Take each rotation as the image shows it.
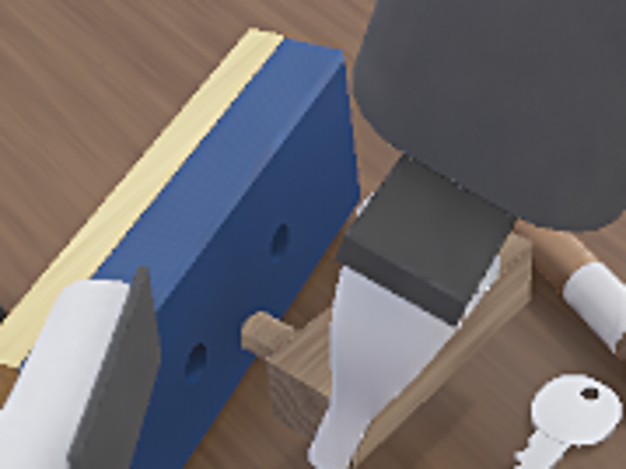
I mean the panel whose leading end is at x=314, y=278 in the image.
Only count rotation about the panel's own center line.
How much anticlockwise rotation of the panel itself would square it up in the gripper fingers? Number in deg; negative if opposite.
0
